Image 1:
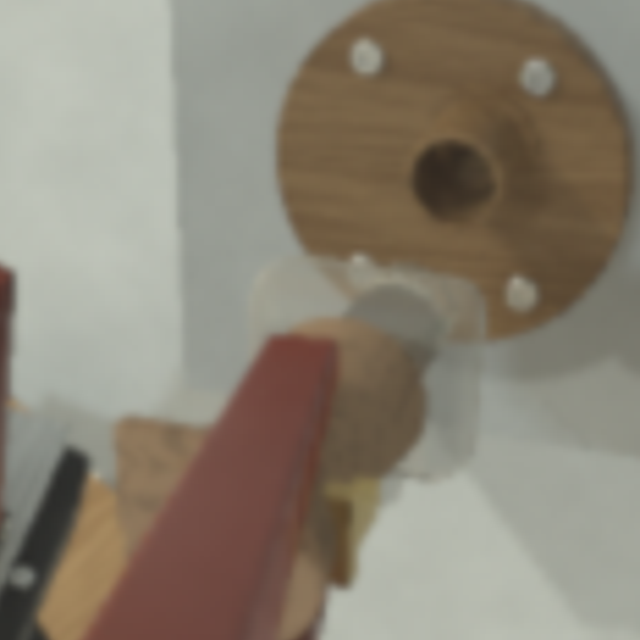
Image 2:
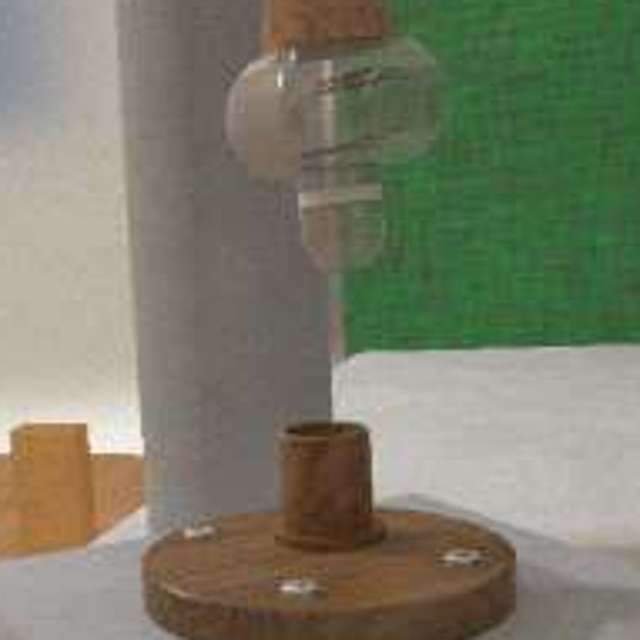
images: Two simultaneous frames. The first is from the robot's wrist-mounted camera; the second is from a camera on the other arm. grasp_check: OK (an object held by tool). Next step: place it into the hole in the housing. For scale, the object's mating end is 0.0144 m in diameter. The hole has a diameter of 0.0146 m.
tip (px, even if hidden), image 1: [419, 295]
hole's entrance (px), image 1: [453, 182]
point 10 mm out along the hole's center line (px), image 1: [439, 202]
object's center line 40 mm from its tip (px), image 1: [340, 402]
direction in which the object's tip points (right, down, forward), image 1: [0.23, -0.40, 0.89]
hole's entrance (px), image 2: [323, 428]
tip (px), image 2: [346, 269]
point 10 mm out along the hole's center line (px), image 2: [320, 376]
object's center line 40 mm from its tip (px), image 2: [326, 41]
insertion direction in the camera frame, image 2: [0.09, 0.98, 0.16]
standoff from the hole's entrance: 30.1 mm
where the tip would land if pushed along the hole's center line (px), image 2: [354, 433]
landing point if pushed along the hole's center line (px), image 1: [462, 226]
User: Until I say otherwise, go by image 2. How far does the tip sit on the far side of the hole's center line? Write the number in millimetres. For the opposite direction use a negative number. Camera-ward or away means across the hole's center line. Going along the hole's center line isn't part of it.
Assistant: -5.6
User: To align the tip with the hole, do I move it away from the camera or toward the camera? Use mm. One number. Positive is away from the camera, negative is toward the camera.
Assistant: 5.6
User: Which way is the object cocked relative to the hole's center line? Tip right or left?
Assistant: right
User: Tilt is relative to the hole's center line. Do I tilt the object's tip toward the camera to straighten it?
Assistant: No.
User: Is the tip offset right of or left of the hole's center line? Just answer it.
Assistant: right
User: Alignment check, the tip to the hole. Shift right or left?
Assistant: left
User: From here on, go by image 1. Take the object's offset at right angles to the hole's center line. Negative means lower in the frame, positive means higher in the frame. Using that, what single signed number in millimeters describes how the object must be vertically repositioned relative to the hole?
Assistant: +7.6 mm
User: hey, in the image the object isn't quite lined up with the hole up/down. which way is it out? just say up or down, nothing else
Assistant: down
